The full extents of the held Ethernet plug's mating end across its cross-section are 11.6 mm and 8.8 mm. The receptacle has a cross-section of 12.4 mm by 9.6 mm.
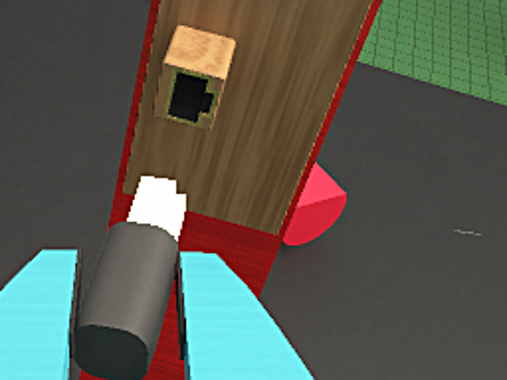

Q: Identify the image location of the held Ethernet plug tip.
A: (158, 200)
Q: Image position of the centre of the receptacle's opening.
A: (187, 97)
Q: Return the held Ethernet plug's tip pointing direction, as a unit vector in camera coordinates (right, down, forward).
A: [0.21, -0.67, 0.71]
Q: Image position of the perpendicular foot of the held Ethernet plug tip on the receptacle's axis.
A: (155, 197)
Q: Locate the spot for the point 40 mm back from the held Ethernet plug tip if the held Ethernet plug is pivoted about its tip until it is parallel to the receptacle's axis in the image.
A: (111, 351)
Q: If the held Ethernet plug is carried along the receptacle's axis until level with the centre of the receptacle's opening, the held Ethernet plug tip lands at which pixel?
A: (190, 100)
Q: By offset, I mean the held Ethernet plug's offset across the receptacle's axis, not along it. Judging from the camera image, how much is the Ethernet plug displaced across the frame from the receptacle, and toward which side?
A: 1 mm toward the right
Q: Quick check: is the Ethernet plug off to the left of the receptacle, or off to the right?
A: It's off to the right.
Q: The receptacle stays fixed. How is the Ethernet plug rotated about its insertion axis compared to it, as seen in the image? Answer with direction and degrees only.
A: counterclockwise 9 degrees
